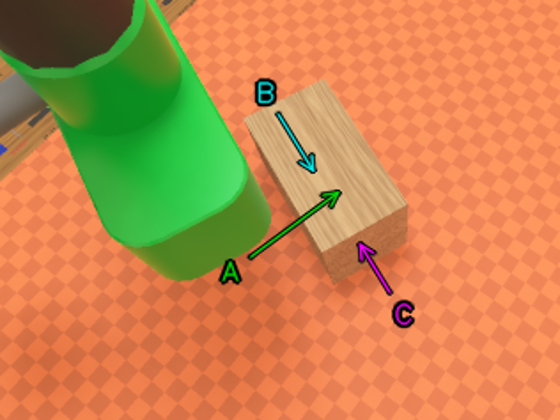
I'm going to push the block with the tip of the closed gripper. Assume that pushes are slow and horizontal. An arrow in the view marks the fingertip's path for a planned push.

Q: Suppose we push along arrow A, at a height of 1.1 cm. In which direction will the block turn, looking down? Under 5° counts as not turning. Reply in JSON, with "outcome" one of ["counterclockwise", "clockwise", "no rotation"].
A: {"outcome": "no rotation"}
